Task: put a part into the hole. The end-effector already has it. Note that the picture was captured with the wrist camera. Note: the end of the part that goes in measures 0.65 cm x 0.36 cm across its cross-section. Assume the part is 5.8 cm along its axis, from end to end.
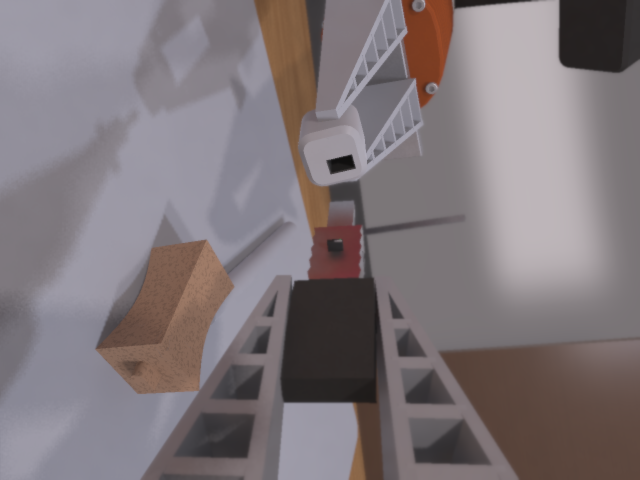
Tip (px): (342, 206)
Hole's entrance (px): (341, 164)
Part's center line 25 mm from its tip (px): (337, 268)
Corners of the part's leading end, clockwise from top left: (329, 201), (353, 200), (355, 211), (331, 212)
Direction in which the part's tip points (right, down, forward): [0.09, -0.62, 0.78]
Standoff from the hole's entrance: 19 mm
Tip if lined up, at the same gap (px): (341, 198)
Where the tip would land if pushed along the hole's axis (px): (342, 171)
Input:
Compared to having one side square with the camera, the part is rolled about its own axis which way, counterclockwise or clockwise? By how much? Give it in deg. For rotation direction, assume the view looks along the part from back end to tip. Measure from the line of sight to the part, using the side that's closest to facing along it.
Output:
10° counterclockwise
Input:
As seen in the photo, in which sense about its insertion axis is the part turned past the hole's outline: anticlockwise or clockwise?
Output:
clockwise
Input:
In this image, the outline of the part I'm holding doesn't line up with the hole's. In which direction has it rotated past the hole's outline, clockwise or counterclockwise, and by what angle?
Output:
Clockwise, 9°.
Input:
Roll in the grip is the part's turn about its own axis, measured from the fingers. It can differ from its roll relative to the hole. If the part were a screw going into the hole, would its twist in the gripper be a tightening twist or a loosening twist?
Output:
It would be a loosening twist of 7 degrees.
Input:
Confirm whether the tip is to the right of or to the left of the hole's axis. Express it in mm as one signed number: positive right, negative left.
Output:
0
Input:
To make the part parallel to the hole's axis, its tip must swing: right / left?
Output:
Left
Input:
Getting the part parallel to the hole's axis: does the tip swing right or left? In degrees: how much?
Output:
3° left
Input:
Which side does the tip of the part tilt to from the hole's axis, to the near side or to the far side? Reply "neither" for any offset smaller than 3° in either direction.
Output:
neither
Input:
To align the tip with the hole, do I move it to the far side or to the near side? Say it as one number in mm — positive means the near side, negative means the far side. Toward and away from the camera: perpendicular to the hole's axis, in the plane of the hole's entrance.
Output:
2
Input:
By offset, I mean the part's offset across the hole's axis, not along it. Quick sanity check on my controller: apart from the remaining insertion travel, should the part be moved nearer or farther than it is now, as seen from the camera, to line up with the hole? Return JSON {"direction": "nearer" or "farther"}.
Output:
{"direction": "nearer"}
